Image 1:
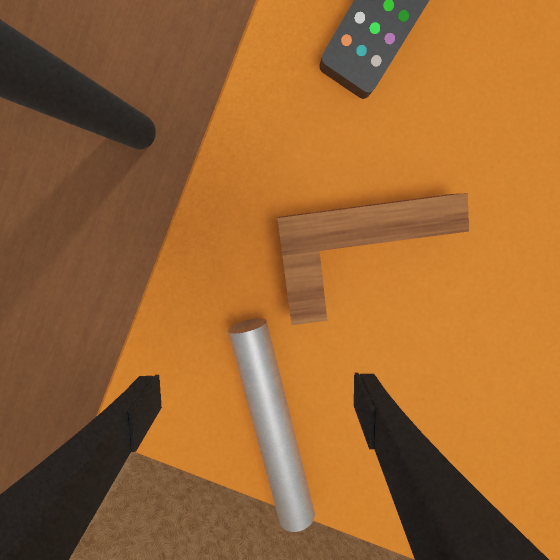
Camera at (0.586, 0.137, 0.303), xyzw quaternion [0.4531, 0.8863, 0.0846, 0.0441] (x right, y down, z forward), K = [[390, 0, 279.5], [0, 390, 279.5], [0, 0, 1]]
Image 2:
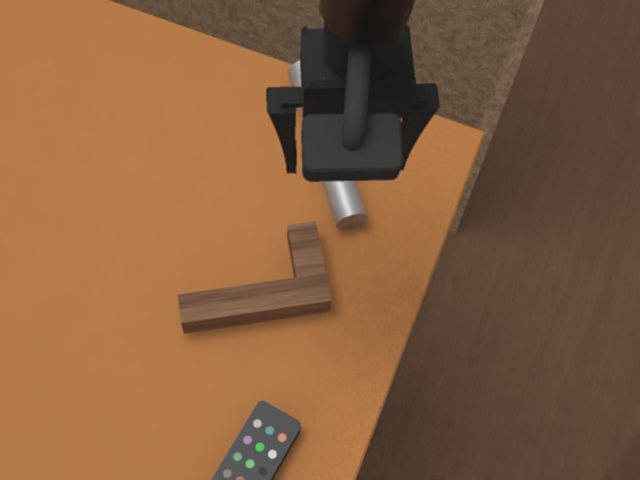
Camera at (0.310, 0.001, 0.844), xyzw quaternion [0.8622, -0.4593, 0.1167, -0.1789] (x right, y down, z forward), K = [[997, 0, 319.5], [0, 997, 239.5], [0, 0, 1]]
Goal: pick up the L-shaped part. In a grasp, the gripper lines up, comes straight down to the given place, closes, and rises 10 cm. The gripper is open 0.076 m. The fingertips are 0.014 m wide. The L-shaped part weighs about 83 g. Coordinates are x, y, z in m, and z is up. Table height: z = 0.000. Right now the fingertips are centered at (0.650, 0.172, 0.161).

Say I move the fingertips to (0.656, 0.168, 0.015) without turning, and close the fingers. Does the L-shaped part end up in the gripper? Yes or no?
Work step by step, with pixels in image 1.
Open fingertips: (209, 304) and (308, 303)
Their height above the table: 0.015 m
Way in: a finger hits the L-shaped part at (310, 299).
Answer: No
